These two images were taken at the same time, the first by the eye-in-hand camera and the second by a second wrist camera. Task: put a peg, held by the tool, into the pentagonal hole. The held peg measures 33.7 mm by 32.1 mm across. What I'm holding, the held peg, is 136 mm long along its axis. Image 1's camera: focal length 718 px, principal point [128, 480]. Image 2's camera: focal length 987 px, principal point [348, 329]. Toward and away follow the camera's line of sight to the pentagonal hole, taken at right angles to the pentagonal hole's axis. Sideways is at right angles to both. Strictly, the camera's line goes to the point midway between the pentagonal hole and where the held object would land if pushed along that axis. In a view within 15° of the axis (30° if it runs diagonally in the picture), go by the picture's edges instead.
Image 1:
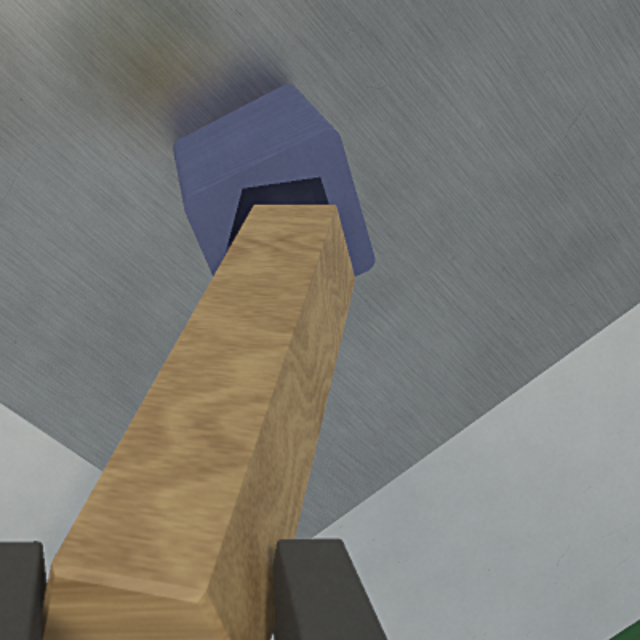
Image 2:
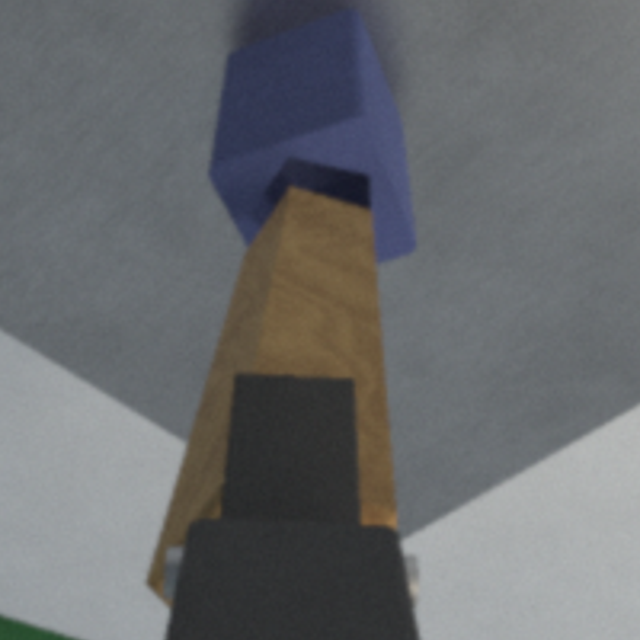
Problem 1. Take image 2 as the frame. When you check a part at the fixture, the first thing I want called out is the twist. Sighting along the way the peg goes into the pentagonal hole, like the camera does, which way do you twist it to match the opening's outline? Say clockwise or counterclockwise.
counterclockwise
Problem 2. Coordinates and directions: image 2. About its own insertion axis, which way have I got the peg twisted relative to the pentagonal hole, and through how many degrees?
Clockwise, through 2 degrees.
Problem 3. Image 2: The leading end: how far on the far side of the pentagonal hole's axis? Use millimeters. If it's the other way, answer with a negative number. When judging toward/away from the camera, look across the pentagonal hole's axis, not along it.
+0.4
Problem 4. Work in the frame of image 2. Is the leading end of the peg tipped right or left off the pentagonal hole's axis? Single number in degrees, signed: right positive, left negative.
+2
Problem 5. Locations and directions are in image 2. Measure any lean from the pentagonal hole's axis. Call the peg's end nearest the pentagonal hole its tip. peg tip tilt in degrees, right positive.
2
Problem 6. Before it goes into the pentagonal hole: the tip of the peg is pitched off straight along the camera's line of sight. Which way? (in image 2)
Away from the lens
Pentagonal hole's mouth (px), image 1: [281, 235]
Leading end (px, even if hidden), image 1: [293, 256]
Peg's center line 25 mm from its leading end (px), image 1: [276, 297]
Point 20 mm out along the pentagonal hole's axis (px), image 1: [294, 261]
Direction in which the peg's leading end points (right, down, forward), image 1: [0.32, -0.62, 0.71]
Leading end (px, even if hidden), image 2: [315, 250]
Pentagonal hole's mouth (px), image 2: [315, 211]
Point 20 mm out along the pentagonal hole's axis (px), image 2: [315, 258]
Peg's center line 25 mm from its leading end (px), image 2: [312, 284]
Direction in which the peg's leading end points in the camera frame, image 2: [0.00, -0.39, 0.92]
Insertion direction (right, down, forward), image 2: [-0.02, -0.67, 0.74]
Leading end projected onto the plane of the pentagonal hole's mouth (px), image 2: [315, 213]
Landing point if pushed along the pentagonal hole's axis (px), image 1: [283, 235]
